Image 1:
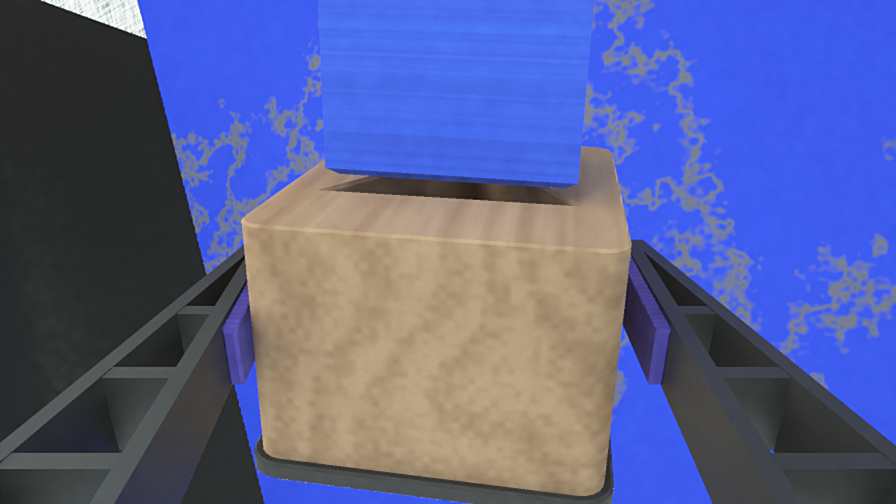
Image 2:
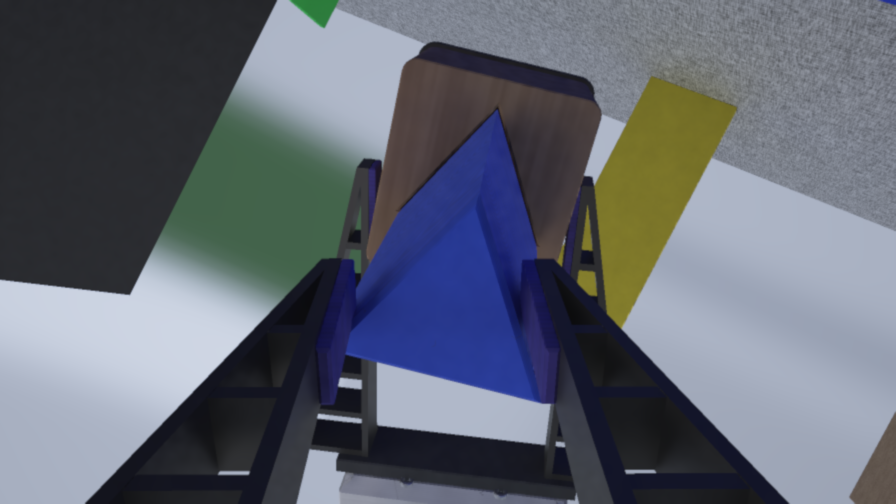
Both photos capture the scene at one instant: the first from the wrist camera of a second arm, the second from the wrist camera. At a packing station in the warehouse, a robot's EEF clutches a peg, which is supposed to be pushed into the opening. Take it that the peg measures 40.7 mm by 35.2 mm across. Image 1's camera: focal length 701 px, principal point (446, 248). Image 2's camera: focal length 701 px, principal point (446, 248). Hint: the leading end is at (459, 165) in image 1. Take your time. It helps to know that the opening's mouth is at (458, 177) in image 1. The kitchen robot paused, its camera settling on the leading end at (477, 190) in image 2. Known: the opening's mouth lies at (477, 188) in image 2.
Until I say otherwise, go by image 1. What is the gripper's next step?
It's lined up and straight, so guide it straight in.
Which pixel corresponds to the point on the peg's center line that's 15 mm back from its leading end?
(461, 77)
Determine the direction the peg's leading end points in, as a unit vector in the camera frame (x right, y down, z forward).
[-0.02, 0.93, 0.36]
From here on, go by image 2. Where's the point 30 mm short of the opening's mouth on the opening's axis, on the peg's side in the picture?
(469, 221)
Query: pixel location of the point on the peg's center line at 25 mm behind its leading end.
(470, 218)
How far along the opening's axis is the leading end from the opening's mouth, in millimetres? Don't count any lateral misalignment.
2.3 mm
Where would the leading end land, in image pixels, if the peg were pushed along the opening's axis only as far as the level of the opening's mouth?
(477, 188)
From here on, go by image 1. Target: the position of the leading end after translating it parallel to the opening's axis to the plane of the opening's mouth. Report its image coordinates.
(458, 177)
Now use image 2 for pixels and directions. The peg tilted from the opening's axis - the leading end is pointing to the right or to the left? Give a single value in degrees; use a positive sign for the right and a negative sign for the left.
0
